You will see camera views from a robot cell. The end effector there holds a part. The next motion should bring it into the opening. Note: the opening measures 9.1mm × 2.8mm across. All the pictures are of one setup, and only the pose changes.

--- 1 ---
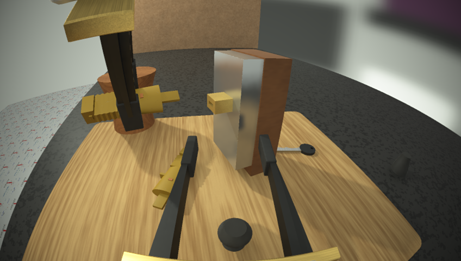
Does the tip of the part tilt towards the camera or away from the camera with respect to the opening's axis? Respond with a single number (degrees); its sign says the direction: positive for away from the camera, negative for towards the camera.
0
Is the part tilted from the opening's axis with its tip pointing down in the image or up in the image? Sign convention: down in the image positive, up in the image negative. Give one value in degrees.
1
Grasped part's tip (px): (178, 95)
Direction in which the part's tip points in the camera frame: [0.89, -0.17, 0.42]

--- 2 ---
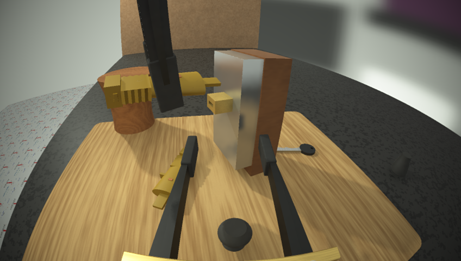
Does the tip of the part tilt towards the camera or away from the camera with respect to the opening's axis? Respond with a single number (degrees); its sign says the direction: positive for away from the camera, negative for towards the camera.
3
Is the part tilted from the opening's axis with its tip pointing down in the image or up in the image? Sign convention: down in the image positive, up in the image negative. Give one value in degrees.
2
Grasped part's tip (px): (218, 81)
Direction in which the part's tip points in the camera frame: [0.87, -0.15, 0.47]

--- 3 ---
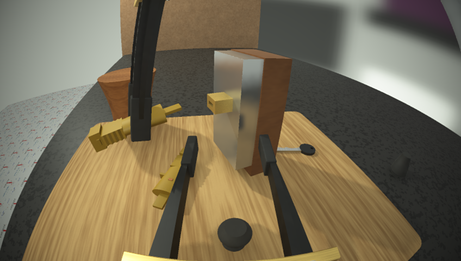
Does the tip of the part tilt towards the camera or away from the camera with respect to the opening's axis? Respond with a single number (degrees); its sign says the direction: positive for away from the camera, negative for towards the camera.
-1
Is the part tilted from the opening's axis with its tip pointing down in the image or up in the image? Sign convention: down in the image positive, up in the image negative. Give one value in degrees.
-10
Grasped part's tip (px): (180, 106)
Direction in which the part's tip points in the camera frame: [0.86, -0.35, 0.36]

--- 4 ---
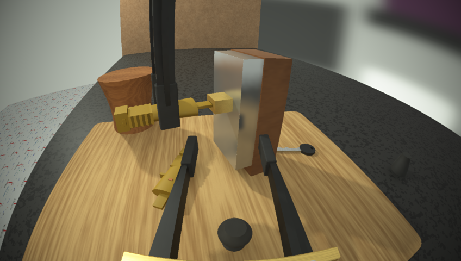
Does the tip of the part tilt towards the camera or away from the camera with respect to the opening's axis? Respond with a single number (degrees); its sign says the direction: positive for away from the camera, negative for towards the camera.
0
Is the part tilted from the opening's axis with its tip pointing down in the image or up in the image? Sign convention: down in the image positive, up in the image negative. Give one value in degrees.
0
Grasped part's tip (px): (210, 103)
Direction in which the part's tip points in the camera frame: [0.89, -0.18, 0.41]

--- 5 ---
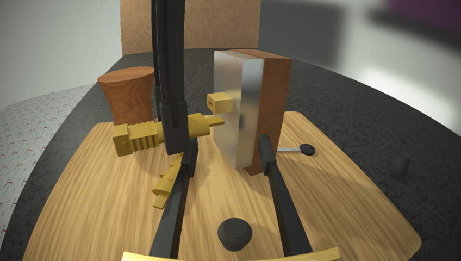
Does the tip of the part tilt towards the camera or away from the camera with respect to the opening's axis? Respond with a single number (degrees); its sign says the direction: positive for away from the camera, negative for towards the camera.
2
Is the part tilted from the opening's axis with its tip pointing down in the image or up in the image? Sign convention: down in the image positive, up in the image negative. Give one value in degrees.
0
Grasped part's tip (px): (221, 120)
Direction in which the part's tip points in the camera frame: [0.88, -0.19, 0.44]

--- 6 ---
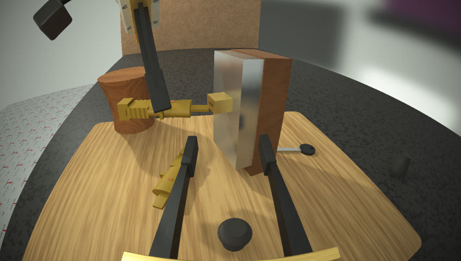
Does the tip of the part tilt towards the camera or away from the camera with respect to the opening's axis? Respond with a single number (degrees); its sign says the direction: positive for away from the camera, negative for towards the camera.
-19
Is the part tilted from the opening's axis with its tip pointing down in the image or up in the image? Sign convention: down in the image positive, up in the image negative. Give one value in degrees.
9
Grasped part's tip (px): (208, 108)
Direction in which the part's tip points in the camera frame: [0.99, 0.00, 0.11]

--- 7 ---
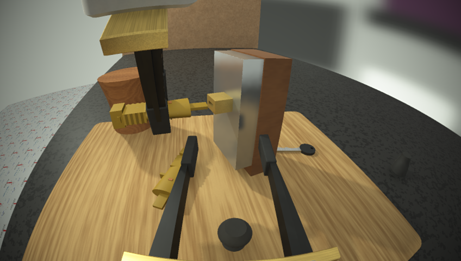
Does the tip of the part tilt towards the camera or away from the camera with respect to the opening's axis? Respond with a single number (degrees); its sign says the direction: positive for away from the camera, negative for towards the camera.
-8
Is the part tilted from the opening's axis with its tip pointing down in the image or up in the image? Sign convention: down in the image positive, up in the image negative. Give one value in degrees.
3
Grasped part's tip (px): (206, 105)
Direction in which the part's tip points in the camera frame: [0.95, -0.12, 0.30]

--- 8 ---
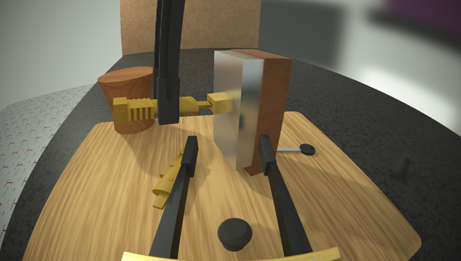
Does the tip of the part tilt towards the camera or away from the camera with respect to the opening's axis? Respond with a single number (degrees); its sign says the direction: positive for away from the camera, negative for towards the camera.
8
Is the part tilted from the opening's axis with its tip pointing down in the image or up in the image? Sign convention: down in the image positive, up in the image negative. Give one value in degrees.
5
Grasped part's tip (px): (208, 104)
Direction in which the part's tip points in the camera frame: [0.83, -0.10, 0.54]
